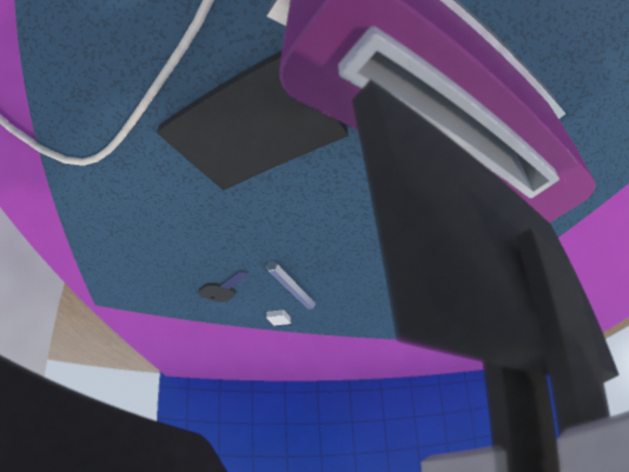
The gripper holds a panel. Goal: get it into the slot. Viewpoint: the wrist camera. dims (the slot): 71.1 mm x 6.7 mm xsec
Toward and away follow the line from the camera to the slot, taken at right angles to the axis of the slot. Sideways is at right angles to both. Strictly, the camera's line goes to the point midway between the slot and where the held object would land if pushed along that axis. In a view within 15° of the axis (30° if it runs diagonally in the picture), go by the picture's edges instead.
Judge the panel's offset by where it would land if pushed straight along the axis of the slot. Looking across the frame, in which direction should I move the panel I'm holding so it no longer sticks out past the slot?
To the right.
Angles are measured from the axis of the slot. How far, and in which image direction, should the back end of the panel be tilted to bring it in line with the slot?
5° to the left
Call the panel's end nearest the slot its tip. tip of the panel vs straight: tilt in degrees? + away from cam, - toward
+7°
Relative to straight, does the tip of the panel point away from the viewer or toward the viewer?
away
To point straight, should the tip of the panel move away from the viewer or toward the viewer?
toward
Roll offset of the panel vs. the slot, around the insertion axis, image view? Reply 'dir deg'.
cw 2
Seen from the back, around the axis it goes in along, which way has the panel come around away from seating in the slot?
Clockwise
